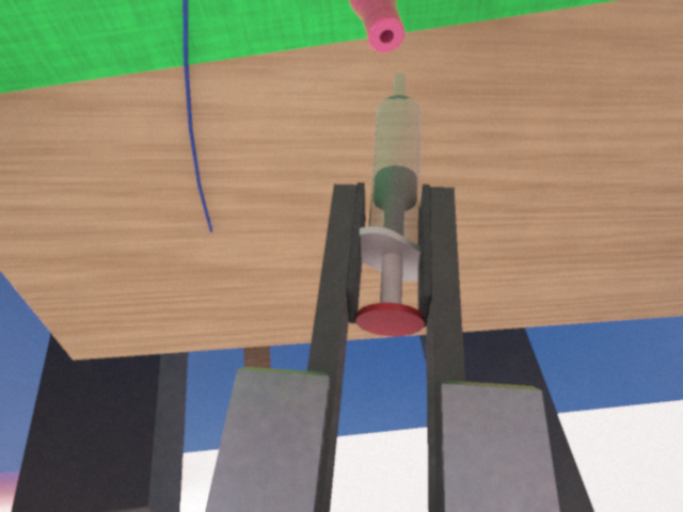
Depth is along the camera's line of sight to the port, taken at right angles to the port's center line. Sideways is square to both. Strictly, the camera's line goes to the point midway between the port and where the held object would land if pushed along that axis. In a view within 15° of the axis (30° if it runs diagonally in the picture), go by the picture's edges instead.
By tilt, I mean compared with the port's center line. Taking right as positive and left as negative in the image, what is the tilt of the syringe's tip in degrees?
13°
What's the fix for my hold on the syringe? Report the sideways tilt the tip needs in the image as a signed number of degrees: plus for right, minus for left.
-13°
